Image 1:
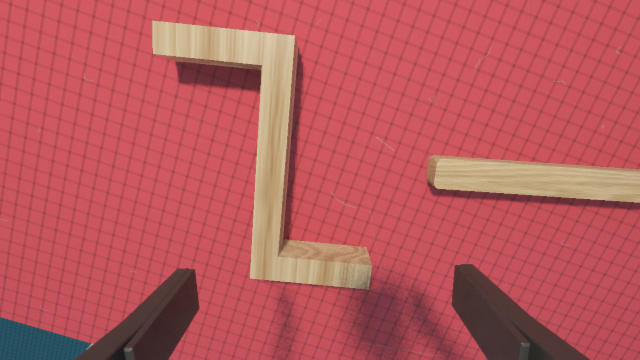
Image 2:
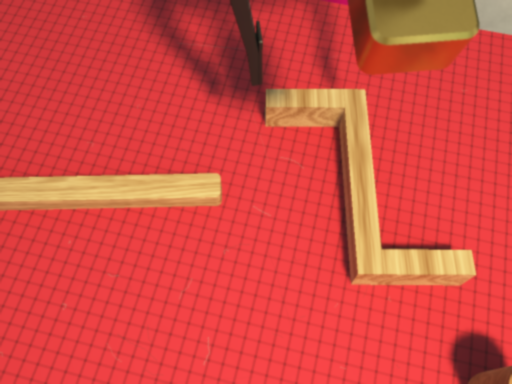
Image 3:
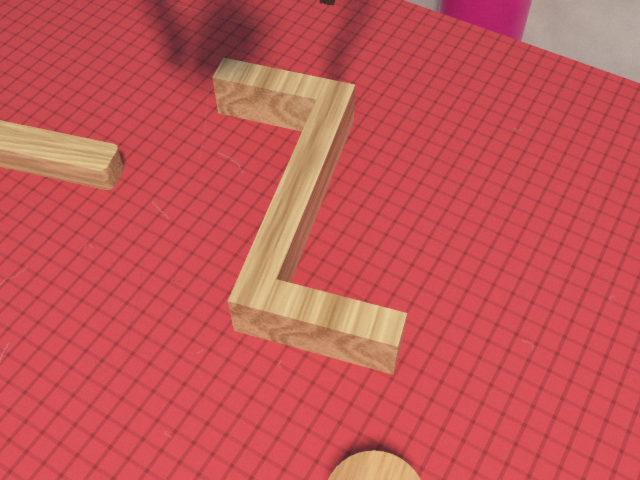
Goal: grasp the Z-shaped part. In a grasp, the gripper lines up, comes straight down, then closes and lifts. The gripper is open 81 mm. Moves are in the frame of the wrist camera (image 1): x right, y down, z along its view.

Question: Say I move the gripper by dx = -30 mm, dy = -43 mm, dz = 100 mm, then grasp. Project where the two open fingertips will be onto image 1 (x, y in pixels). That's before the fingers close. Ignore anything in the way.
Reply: (211, 167) and (339, 164)

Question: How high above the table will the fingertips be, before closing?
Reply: 17 mm

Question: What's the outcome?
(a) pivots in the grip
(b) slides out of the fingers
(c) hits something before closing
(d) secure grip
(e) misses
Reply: d

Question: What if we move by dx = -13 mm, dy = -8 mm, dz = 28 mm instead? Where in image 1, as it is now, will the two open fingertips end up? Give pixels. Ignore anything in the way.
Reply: (193, 244) and (392, 241)

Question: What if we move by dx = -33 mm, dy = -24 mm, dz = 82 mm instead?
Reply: (194, 197) and (335, 195)
